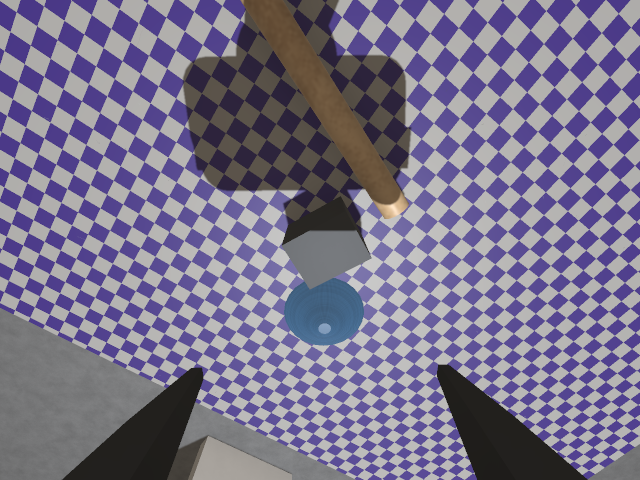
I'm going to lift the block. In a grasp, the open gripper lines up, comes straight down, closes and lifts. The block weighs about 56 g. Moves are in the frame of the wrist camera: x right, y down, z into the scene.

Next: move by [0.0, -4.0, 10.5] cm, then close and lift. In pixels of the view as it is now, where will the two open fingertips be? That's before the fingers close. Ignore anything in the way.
[259, 252] and [380, 251]

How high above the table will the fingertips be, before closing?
1.2 cm

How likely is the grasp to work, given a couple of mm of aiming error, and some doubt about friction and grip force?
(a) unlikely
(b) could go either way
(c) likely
b
